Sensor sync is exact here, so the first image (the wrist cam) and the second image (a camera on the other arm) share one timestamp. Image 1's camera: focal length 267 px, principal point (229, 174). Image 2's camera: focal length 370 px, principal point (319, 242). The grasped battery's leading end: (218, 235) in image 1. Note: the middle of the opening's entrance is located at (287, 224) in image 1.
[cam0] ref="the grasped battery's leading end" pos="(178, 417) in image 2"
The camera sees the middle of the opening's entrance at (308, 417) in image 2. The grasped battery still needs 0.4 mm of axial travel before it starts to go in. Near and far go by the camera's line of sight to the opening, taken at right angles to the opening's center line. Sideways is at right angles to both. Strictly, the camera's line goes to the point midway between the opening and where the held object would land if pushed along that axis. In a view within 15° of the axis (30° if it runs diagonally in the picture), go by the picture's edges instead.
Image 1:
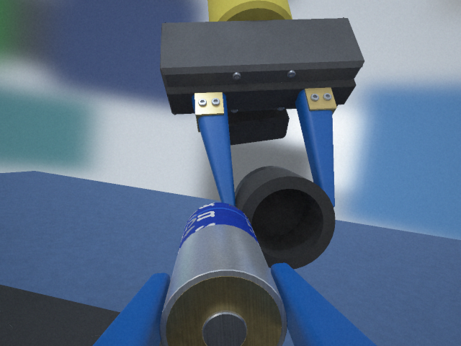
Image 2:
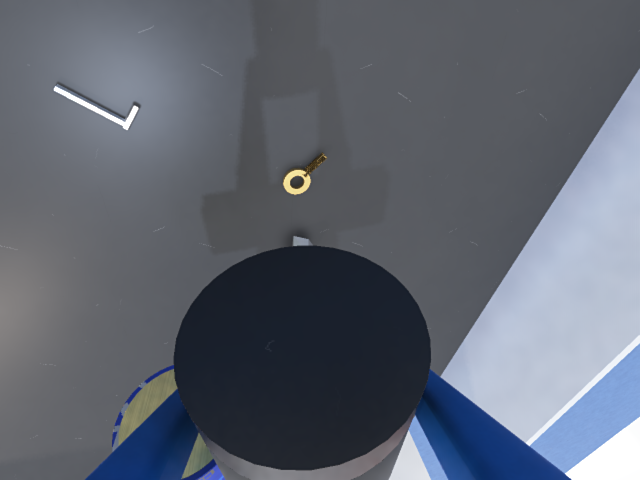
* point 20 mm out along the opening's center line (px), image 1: (301, 241)
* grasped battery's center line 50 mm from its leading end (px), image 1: (222, 302)
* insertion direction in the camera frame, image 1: [-0.07, -0.16, 0.99]
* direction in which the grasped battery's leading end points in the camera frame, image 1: [-0.07, -0.17, 0.98]
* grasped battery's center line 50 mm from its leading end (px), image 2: (215, 475)
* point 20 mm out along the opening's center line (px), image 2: (309, 445)
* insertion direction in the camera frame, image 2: [0.00, -0.74, -0.67]
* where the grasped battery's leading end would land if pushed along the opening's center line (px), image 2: (178, 417)
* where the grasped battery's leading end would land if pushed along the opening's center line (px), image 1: (218, 235)

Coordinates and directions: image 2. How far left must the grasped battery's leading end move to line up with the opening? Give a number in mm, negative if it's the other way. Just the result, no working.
-30.6

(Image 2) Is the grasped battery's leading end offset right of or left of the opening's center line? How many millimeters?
left, 30.6 mm

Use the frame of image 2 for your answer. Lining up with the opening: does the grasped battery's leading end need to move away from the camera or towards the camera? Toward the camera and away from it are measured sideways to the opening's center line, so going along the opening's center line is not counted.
towards

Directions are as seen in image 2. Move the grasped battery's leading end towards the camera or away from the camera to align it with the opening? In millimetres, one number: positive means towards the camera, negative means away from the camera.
15.3

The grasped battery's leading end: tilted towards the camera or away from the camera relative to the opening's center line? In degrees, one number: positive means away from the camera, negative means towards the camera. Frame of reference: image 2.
-0.7

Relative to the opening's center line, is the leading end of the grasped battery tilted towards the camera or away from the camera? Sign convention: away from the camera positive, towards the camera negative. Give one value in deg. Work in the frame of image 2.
-0.7
